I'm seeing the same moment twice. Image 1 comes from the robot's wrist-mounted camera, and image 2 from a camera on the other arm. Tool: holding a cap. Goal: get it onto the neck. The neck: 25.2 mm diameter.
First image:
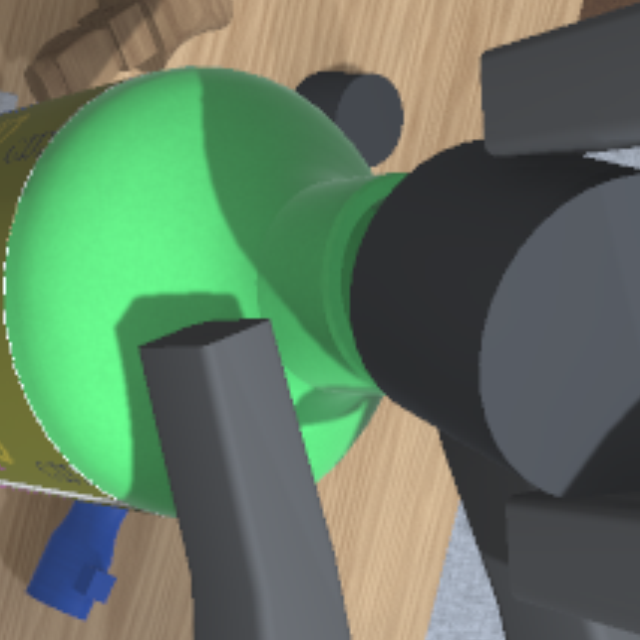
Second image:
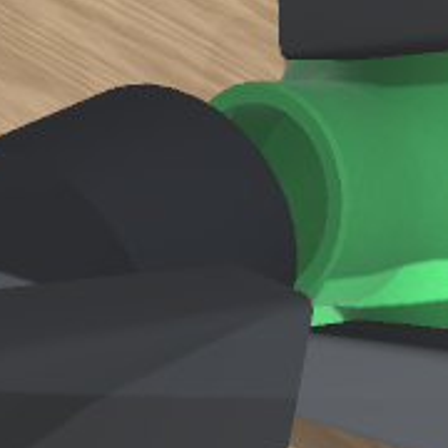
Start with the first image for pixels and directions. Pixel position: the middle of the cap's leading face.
(478, 283)
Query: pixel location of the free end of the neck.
(411, 283)
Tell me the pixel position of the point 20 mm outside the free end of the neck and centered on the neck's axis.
(553, 277)
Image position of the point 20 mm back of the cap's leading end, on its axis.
(603, 333)
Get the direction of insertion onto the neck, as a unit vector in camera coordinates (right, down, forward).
[-0.52, 0.03, 0.85]
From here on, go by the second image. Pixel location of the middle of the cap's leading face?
(164, 225)
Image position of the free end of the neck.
(251, 197)
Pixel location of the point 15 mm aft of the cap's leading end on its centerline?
(74, 277)
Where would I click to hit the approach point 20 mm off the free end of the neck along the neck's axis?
(108, 207)
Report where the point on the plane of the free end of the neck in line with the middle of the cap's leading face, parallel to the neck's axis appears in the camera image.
(249, 219)
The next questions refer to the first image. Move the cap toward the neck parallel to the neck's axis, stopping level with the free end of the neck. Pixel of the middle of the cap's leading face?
(396, 286)
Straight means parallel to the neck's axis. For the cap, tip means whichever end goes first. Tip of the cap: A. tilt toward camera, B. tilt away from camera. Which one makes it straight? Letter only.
A
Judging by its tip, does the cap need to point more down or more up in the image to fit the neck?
down
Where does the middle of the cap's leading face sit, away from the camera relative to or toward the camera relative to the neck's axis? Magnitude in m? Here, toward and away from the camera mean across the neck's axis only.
Toward, 0.0024 m
